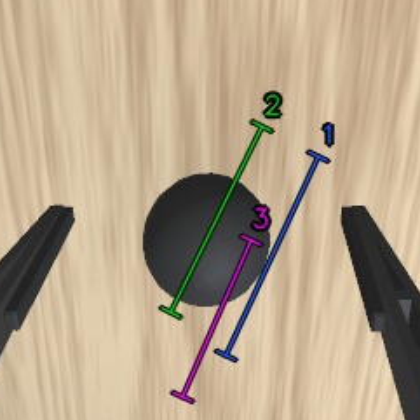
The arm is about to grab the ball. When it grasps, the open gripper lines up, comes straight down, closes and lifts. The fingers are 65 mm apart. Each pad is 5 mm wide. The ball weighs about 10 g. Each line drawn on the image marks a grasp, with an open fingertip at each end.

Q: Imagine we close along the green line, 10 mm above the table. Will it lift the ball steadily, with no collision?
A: Yes
